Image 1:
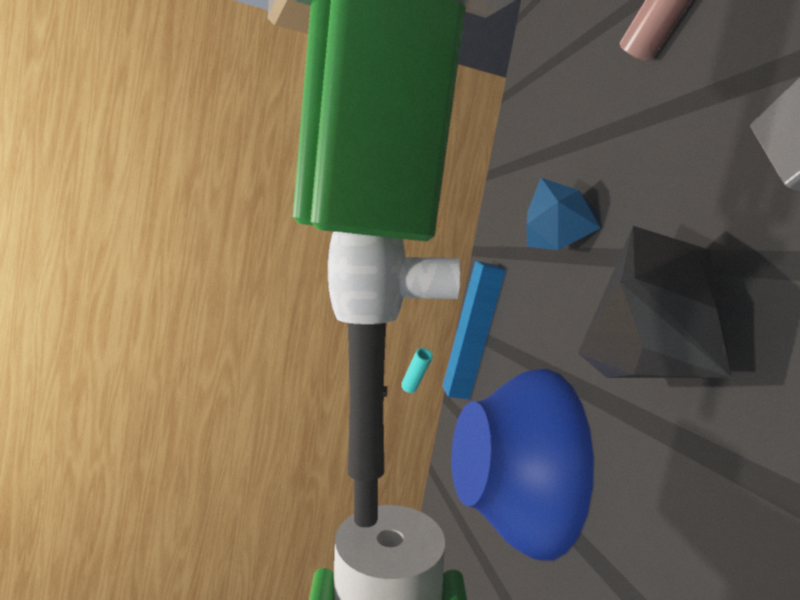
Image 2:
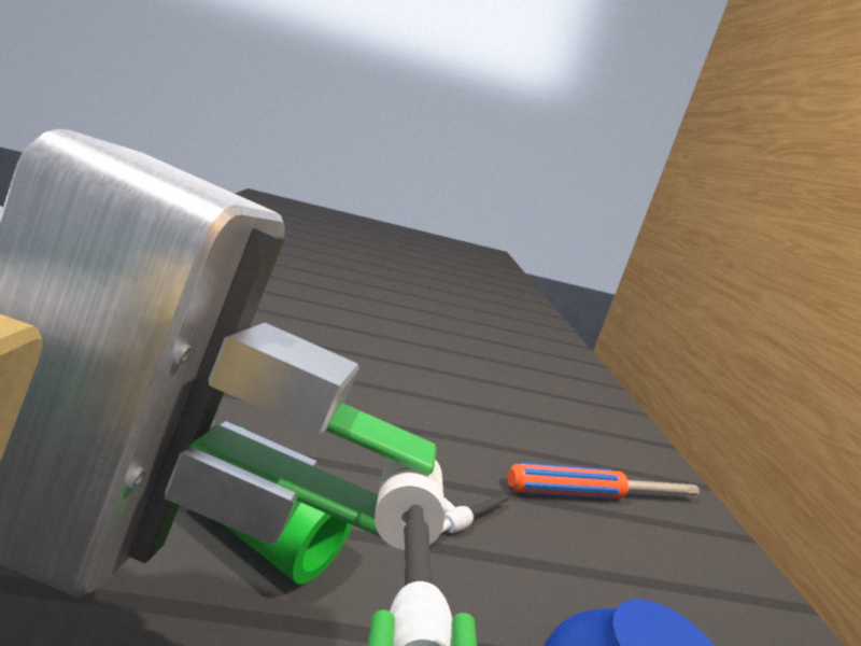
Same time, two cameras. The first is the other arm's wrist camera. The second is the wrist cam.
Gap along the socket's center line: 3.1 mm
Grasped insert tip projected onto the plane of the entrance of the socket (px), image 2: [415, 504]
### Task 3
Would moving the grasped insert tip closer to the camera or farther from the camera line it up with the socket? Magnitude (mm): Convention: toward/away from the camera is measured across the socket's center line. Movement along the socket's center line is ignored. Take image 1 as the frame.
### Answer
0.0 mm
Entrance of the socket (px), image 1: [390, 538]
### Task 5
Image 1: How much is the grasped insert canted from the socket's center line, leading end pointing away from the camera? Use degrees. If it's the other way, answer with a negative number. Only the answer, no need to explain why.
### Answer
-2
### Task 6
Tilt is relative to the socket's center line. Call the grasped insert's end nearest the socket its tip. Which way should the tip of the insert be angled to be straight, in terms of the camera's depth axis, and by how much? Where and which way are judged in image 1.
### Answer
Away from the camera, 2°
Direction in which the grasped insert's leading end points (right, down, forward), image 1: [-0.02, 0.99, 0.16]
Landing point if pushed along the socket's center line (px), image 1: [365, 538]
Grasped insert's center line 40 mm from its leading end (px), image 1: [367, 270]
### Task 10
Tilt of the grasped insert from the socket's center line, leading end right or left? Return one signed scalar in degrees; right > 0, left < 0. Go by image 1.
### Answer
1
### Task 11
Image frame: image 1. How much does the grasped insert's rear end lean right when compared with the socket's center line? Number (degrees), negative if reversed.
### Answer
-1
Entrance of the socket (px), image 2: [409, 518]
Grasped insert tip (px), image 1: [365, 520]
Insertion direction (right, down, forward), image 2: [-0.01, -0.16, 0.99]
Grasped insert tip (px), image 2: [415, 511]
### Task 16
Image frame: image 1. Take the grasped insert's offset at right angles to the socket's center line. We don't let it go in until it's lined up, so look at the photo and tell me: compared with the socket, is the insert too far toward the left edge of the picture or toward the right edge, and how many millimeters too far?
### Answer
Toward the left edge, 4.0 mm
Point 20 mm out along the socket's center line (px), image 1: [393, 422]
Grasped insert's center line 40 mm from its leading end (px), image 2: [420, 632]
